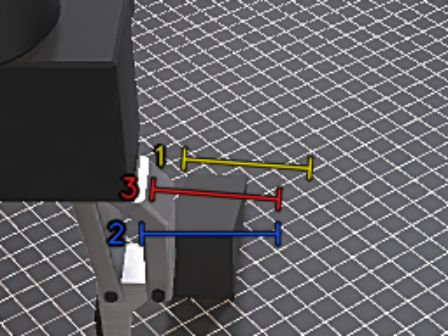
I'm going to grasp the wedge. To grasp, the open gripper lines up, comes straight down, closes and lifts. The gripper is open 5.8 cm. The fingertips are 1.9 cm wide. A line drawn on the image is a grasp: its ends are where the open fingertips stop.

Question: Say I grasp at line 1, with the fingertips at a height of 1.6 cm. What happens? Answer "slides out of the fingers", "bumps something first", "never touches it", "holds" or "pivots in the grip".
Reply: never touches it
